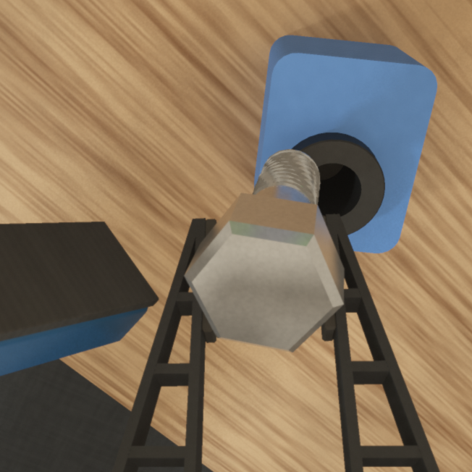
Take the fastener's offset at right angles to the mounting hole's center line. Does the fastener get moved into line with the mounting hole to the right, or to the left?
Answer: right

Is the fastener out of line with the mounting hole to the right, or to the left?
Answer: left

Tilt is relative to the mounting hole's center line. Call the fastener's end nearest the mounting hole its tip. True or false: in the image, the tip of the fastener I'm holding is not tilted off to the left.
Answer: True

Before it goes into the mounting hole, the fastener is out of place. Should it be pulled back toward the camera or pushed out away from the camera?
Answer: Pushed out

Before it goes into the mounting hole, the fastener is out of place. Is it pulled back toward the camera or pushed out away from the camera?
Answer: Pulled back

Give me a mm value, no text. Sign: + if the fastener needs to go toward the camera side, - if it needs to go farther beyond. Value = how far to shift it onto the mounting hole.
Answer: -10.7
